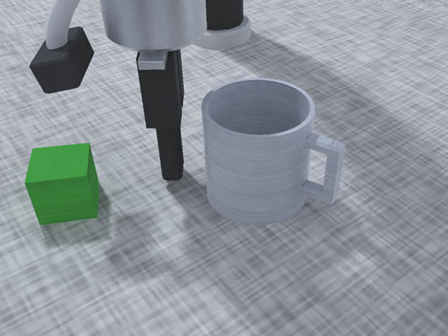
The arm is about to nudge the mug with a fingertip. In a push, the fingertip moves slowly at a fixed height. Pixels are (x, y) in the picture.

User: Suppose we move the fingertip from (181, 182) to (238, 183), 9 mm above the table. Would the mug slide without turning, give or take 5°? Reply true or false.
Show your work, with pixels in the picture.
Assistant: In the picture, it goes mostly right.
The center of mass is at (263, 159). Projected to the push's height, it's at (263, 184).
The push's line passes through the center of mass.
Pushing right, through the center of mass, slides it with almost no turn.
Answer: true
